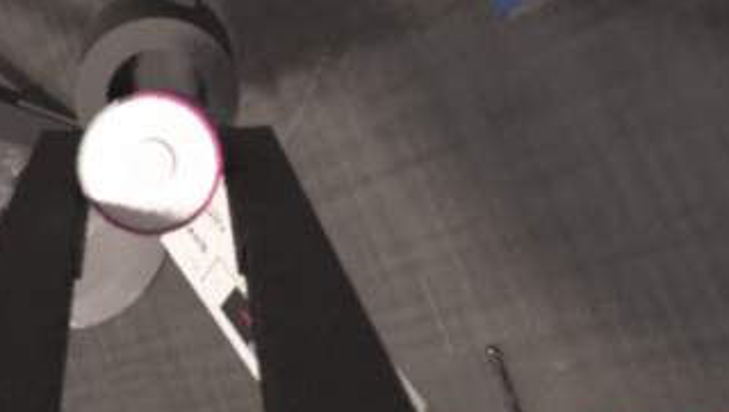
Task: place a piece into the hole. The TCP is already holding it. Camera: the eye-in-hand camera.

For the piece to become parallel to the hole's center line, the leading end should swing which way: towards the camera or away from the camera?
Towards
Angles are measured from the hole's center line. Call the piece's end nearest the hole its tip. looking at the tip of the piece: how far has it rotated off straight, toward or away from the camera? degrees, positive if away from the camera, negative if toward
+21°
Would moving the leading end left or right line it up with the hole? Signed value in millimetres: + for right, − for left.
-2
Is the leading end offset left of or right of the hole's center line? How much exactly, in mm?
Right, 2 mm
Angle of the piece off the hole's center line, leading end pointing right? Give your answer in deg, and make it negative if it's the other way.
+2
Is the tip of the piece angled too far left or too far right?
Too far right
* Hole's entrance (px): [157, 97]
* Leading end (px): [169, 139]
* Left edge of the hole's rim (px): [106, 98]
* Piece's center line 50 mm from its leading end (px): [156, 156]
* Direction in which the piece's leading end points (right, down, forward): [0.01, 0.05, 1.00]
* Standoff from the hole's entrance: 25 mm
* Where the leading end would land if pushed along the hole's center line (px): [167, 91]
